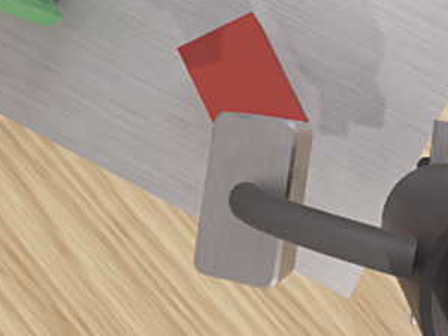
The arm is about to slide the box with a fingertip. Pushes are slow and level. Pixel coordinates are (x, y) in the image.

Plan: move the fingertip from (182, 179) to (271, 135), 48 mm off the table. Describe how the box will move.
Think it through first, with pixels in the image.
In the image, it goes mostly right.
The center of mass is at (247, 87). Projected to the push's height, it's at (243, 85).
The push's line passes below the center of mass.
Pushing right, below the center of mass, turns it counterclockwise.
Answer: It slides, and turns counterclockwise by about 40° (seen from above).
